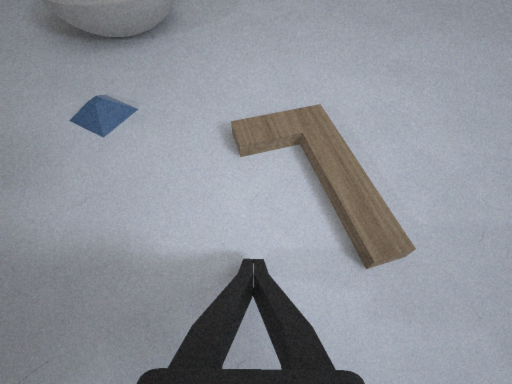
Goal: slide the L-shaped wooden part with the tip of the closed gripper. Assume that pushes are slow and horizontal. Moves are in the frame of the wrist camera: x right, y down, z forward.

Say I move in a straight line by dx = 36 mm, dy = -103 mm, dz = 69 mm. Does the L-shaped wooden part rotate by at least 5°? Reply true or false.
true

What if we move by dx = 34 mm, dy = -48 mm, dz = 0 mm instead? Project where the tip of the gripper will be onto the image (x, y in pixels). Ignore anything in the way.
[312, 187]

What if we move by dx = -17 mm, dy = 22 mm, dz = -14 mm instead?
[221, 319]
